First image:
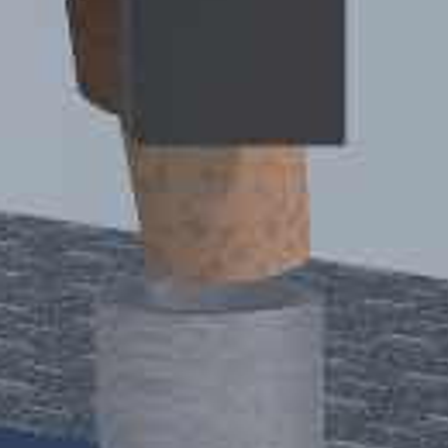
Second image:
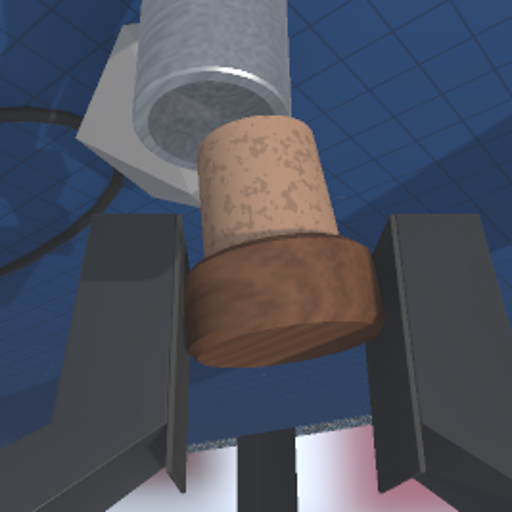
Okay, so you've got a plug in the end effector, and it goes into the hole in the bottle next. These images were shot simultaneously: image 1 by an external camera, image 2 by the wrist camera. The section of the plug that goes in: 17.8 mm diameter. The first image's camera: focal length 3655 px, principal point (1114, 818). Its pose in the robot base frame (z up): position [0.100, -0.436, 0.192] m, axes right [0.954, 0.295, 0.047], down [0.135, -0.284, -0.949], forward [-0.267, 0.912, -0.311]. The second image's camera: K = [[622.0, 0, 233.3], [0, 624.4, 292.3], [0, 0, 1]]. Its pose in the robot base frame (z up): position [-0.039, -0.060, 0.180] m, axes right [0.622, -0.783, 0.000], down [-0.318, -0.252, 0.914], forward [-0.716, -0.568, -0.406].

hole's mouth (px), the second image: (212, 127)
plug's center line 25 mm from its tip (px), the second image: (283, 322)
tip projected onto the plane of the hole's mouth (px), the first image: (230, 304)
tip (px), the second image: (255, 149)
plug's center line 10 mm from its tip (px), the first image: (217, 161)
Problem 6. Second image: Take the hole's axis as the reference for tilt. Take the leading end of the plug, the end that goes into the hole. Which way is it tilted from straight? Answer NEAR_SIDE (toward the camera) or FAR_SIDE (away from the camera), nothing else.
NEAR_SIDE
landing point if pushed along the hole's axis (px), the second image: (254, 121)
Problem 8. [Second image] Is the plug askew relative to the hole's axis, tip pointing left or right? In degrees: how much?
left, 8°
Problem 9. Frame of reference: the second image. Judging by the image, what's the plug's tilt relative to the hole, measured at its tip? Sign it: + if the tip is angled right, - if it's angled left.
-8°
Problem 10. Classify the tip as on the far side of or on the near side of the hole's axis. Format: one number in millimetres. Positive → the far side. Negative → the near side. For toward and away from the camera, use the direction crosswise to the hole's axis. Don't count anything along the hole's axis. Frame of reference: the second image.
-1.4
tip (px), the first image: (229, 256)
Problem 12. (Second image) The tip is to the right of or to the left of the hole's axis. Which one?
right
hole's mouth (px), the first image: (208, 294)
